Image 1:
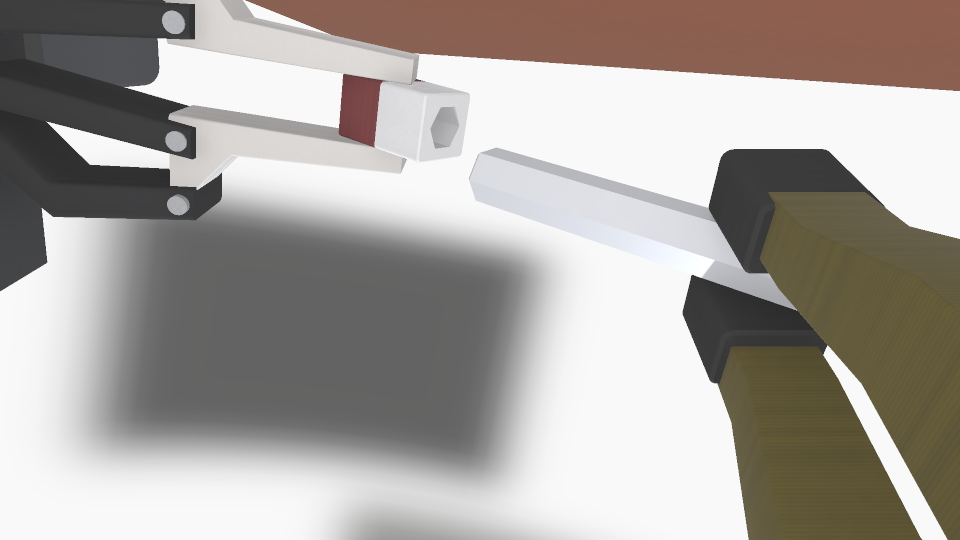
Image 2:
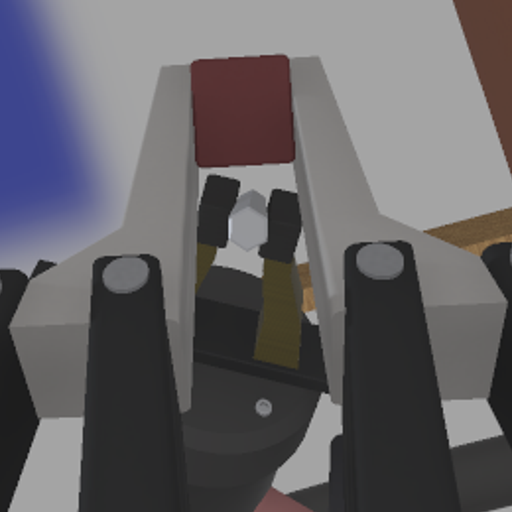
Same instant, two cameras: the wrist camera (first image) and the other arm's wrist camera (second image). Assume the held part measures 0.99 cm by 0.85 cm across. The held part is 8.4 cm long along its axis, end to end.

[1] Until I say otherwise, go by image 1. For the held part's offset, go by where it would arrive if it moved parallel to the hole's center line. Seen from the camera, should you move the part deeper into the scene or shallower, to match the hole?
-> Deeper

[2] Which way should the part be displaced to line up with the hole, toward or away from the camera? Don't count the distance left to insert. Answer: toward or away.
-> away
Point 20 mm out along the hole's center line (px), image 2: (243, 125)

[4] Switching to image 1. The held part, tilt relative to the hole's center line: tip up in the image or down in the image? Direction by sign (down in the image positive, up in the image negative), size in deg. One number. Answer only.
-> 1
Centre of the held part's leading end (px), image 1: (483, 173)
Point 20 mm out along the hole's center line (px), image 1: (520, 150)
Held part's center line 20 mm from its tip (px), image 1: (585, 205)
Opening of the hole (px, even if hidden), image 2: (243, 119)
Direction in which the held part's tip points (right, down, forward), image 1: [-0.81, -0.33, 0.49]
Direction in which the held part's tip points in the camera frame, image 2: [-0.06, -0.08, -1.00]
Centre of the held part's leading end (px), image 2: (247, 229)

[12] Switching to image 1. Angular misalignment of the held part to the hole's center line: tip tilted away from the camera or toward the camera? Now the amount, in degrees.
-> 0 degrees
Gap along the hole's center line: 26.4 mm
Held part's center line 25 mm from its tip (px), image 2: (249, 219)
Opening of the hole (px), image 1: (445, 127)

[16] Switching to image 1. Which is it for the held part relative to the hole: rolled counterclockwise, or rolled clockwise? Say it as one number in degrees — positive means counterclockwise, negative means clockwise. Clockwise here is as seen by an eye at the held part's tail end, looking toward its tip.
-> 6

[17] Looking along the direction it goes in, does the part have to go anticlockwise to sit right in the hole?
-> No

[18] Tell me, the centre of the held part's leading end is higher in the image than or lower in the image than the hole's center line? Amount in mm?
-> 6.1 mm lower

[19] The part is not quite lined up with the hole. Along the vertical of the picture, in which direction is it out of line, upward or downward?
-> Downward
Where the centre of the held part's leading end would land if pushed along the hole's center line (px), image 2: (248, 244)
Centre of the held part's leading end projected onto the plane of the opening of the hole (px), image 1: (373, 135)
